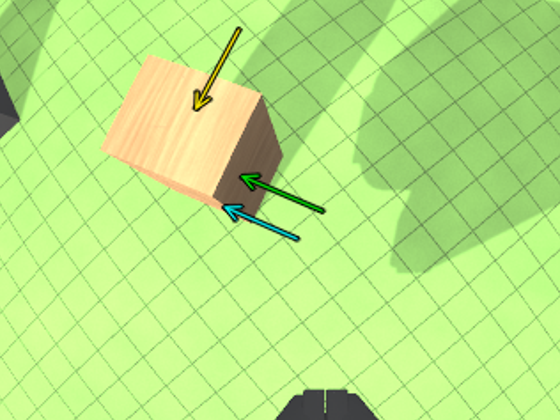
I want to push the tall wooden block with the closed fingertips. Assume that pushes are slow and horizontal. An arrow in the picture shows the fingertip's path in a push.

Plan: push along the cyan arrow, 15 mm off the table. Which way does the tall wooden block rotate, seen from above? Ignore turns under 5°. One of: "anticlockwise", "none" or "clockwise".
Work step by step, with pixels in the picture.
The push goes from [297, 238] to [225, 207].
In the picture, it goes mostly left.
The center of mass is at [207, 151]. Projected to the push's height, it's at [219, 164].
The push's line passes below the center of mass.
Pushing left, below the center of mass, turns it clockwise.
Answer: clockwise
